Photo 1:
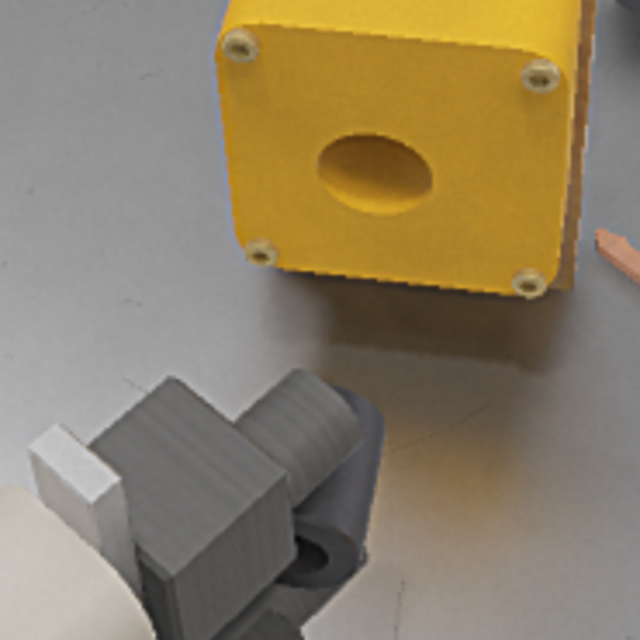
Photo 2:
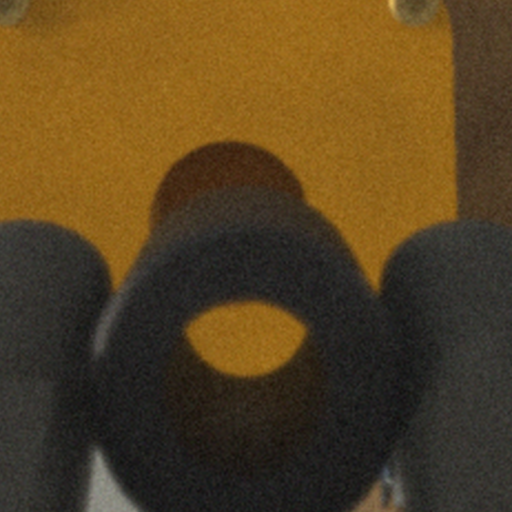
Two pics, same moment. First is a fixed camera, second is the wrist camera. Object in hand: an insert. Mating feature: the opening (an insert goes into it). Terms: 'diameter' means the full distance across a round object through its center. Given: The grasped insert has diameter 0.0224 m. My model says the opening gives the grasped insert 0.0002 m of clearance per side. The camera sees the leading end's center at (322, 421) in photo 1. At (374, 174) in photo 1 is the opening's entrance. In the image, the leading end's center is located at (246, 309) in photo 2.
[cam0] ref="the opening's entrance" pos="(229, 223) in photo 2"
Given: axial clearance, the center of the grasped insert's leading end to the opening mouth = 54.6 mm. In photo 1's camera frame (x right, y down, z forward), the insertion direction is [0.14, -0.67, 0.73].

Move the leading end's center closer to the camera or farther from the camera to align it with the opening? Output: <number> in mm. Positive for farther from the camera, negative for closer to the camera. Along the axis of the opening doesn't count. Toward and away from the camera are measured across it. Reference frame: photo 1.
-2
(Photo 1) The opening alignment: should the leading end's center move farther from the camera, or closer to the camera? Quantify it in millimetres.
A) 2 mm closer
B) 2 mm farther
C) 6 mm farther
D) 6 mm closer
A
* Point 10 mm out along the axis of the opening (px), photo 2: (228, 234)
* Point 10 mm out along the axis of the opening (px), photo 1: (366, 214)
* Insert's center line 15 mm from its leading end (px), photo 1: (305, 496)
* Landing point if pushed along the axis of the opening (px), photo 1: (374, 182)
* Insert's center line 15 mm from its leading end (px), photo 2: (246, 350)
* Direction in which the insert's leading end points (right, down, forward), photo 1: [0.14, -0.67, 0.73]
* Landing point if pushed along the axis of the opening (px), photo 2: (246, 225)
